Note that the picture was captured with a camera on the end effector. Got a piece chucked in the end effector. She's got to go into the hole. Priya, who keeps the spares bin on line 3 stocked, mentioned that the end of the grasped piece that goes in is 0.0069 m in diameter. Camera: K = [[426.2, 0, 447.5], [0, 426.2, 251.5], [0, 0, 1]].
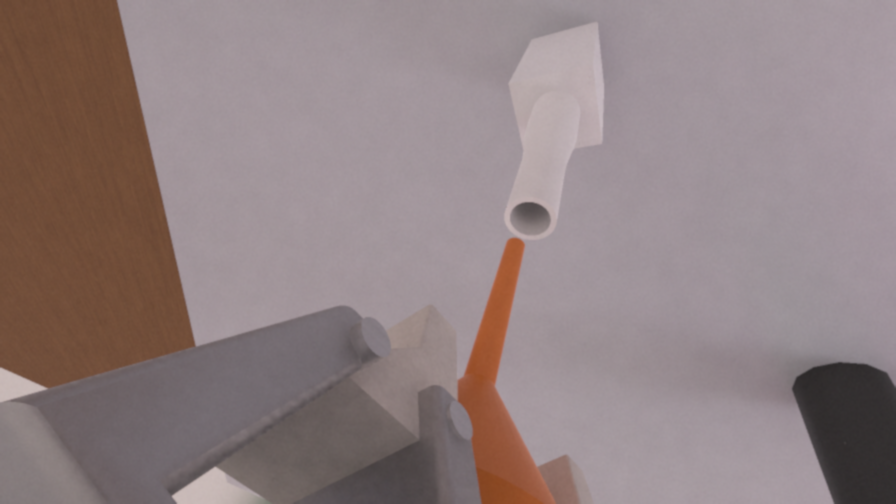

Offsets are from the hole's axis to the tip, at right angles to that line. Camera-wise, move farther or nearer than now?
Farther

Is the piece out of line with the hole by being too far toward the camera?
Yes

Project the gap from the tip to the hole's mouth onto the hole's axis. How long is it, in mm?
16 mm

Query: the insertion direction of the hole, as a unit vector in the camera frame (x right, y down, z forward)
[0.28, -0.62, 0.73]

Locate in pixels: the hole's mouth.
[530, 219]

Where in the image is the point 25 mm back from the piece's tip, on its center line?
[499, 306]

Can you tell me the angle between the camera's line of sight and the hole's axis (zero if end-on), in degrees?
35

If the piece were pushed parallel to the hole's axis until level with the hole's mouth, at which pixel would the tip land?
[523, 213]

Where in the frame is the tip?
[515, 245]

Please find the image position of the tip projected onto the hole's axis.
[522, 250]

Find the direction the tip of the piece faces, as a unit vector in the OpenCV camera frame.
[0.28, -0.62, 0.73]

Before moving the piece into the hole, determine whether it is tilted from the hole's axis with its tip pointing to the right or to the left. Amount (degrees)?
0°

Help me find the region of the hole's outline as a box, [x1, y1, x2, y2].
[509, 201, 550, 235]

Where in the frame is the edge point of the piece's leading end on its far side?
[513, 252]
